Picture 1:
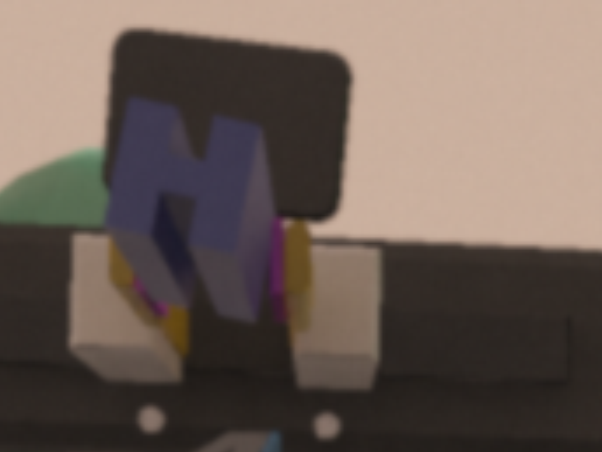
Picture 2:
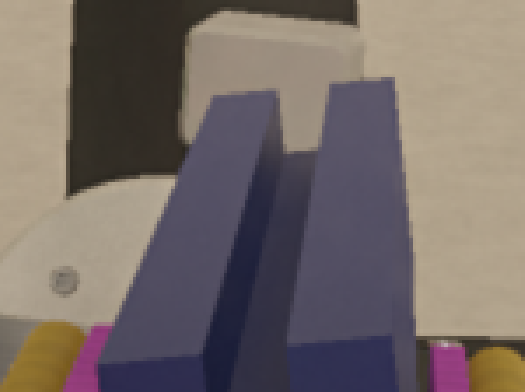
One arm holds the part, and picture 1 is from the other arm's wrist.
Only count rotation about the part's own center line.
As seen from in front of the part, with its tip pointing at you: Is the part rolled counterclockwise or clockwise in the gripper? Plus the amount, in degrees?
9.7 deg clockwise
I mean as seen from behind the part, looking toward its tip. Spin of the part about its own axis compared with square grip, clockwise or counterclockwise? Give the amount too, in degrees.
9.7 deg counterclockwise
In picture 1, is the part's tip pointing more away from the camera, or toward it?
Toward
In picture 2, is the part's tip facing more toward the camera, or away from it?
Away
